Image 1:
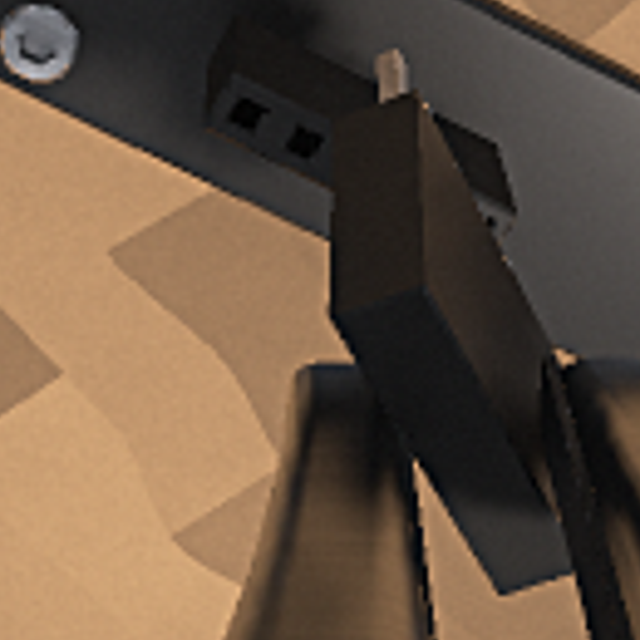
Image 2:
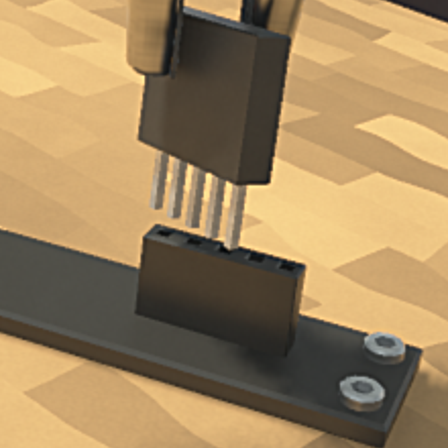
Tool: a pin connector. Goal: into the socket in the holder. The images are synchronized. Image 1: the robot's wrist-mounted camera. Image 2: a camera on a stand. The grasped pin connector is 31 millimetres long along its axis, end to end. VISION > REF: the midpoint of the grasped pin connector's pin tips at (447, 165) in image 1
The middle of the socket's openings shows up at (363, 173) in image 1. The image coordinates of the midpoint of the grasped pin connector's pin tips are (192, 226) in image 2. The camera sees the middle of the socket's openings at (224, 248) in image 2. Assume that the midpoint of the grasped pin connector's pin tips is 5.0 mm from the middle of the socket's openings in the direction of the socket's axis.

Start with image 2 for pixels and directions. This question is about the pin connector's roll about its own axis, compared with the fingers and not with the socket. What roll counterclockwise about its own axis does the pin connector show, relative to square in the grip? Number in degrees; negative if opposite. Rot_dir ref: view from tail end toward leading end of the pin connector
26
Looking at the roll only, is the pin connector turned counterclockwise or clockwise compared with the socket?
Clockwise
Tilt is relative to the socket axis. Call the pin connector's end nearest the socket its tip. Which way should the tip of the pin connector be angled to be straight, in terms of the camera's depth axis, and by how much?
Away from the camera, 11°
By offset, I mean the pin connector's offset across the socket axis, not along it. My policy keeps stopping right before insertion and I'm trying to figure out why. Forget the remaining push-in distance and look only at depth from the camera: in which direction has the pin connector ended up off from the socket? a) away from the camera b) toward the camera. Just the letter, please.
b
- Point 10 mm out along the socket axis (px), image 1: (369, 229)
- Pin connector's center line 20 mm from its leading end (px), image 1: (458, 336)
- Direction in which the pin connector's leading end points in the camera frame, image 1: [0.05, -0.44, 0.90]
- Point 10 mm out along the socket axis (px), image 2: (232, 190)
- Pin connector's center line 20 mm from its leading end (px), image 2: (209, 96)
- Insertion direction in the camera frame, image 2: [-0.12, 0.91, 0.39]
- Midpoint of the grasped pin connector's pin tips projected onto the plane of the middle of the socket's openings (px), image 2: (188, 256)
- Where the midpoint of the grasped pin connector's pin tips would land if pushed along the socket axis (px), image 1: (441, 139)
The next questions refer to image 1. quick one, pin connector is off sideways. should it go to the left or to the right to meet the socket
to the left
